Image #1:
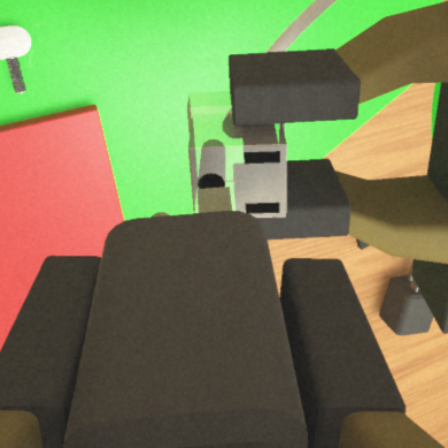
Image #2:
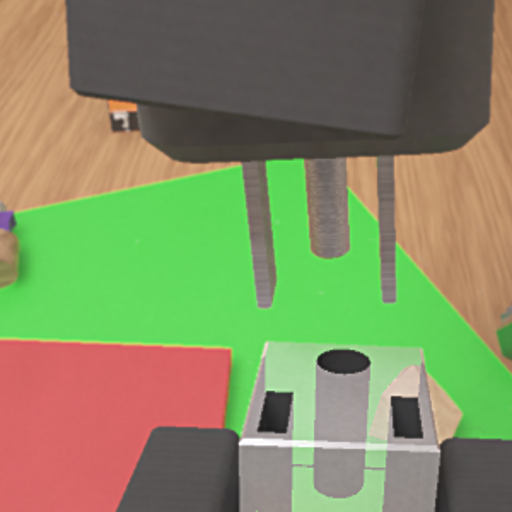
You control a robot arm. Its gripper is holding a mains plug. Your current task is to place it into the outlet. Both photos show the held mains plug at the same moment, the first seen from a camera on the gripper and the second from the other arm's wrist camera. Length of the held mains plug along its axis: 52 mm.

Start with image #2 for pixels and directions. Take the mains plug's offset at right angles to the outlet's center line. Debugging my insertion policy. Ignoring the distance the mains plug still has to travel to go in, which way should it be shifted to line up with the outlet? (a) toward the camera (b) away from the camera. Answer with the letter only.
a

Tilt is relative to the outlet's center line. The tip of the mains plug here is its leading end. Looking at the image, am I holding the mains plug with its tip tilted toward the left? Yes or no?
No

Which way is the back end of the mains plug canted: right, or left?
It's canted left.

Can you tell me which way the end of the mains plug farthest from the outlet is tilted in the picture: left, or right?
Left

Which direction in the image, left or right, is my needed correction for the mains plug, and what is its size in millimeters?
Right, 2 mm

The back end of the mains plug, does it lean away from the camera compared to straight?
No

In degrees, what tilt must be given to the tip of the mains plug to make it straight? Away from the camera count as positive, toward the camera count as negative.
-4°

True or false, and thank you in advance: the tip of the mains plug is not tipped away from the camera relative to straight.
False
